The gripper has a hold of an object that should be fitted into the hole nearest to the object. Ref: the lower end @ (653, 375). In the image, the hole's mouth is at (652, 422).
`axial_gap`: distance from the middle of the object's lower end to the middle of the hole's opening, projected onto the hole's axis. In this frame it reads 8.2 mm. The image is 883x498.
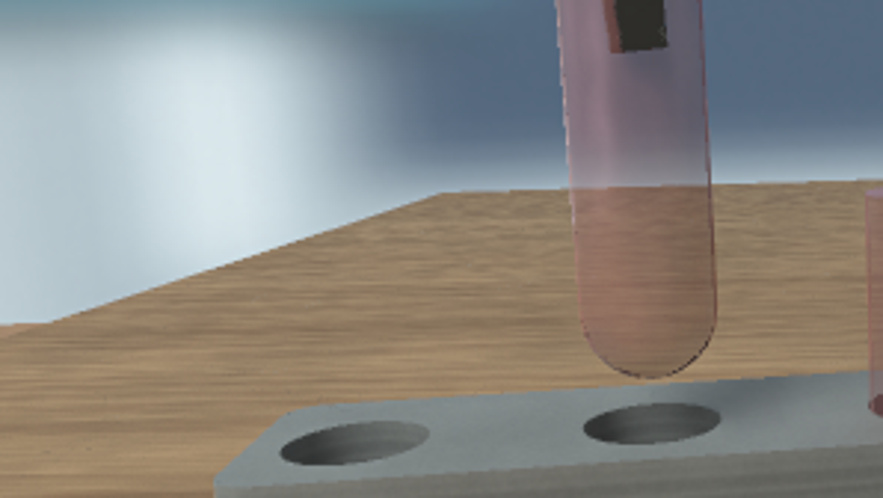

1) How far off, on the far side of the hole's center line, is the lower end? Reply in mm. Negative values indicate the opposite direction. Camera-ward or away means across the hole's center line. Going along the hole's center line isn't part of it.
-2.1
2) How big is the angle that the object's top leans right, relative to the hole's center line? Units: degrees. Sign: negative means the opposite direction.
0
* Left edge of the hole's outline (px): (582, 428)
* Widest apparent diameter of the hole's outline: 139 px
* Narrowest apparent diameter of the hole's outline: 40 px
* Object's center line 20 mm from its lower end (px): (645, 246)
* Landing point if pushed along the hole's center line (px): (656, 426)
